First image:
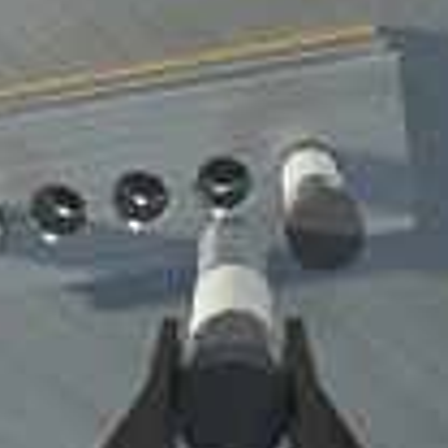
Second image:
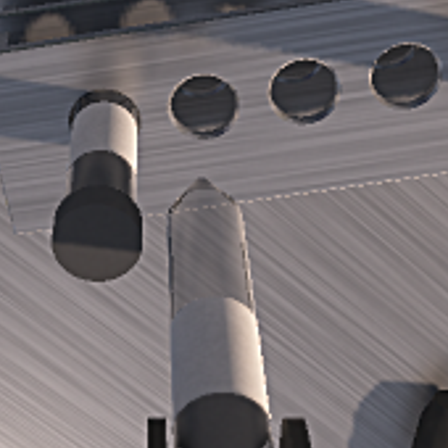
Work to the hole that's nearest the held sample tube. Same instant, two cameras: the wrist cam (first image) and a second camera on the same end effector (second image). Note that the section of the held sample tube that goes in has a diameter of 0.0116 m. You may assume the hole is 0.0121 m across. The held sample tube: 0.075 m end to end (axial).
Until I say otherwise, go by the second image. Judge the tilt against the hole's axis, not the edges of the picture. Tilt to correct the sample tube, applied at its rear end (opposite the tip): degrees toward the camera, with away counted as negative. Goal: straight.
2°
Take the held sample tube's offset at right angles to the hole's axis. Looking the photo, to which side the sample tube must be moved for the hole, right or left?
Right
